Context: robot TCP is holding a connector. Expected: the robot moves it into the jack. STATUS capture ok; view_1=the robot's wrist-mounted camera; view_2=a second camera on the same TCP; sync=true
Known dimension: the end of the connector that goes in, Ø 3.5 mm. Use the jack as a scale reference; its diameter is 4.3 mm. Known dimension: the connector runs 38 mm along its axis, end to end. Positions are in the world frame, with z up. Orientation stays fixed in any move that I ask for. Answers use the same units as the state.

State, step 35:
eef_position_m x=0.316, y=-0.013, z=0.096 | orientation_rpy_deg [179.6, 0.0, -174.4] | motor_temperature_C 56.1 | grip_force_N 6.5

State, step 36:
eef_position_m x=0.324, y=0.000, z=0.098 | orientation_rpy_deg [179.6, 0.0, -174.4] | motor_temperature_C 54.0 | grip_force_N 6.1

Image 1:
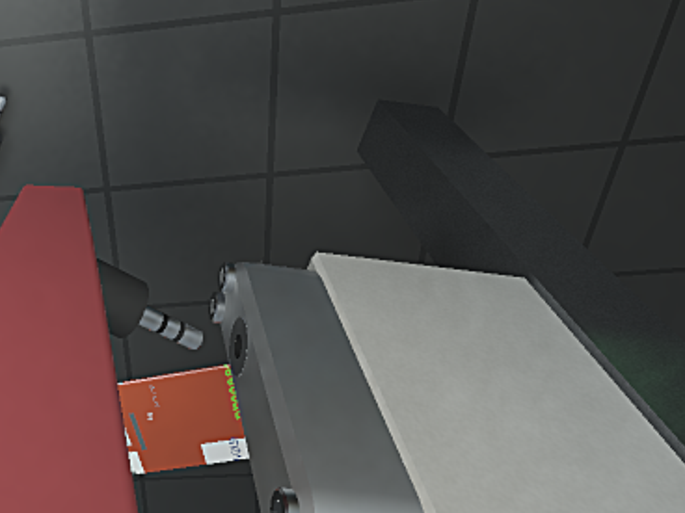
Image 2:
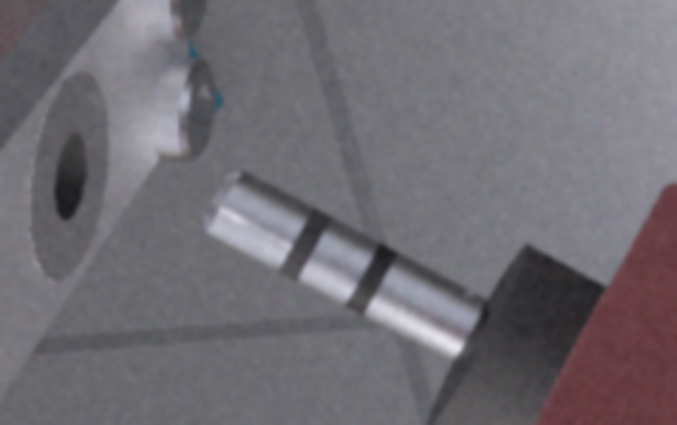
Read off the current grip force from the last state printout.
6.1 N
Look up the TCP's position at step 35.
x=0.316, y=-0.013, z=0.096
